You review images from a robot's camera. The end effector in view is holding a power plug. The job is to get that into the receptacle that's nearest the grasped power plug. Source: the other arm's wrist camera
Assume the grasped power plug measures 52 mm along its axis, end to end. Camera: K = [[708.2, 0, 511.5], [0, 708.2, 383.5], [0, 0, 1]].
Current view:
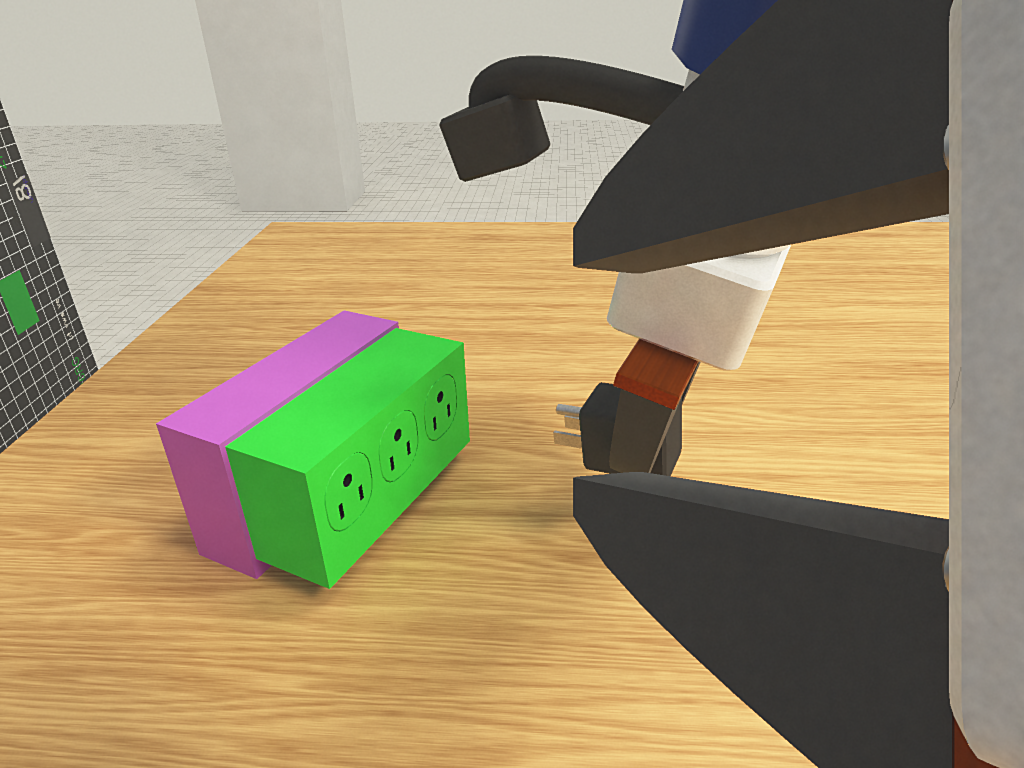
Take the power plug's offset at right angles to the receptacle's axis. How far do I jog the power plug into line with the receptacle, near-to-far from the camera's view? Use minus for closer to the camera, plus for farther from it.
-4.0 mm
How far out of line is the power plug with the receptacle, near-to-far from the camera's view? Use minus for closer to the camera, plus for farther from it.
+4.0 mm
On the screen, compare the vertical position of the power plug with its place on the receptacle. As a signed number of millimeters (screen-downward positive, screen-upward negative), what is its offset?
-8.0 mm
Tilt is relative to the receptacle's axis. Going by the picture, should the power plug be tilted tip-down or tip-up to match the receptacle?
tip-up
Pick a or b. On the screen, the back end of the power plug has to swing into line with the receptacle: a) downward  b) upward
a
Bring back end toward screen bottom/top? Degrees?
Toward screen bottom, 4°
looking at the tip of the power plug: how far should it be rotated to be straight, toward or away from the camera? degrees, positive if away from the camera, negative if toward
-3°
